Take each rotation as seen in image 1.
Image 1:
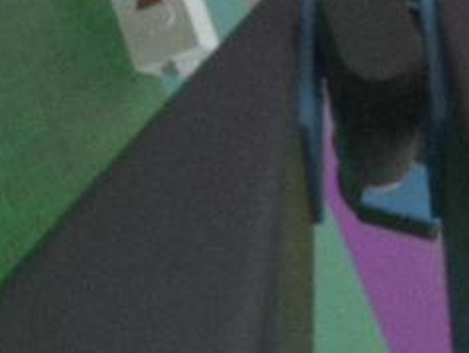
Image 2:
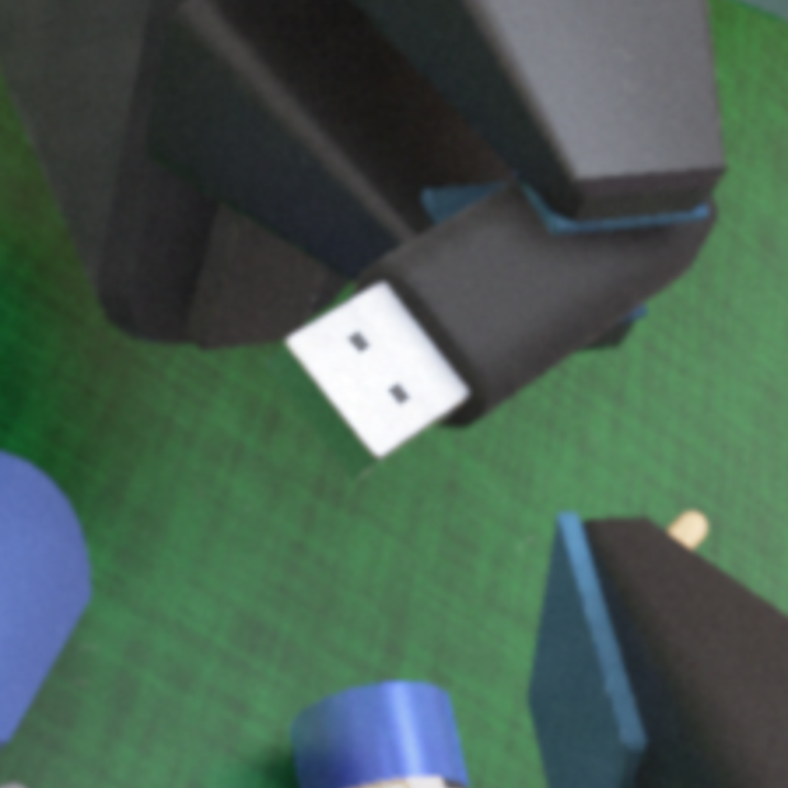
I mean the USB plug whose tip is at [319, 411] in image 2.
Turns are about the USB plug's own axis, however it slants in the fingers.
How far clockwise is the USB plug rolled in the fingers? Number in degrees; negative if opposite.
-16
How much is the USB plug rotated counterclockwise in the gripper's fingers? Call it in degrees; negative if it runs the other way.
16
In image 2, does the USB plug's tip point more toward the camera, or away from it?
toward
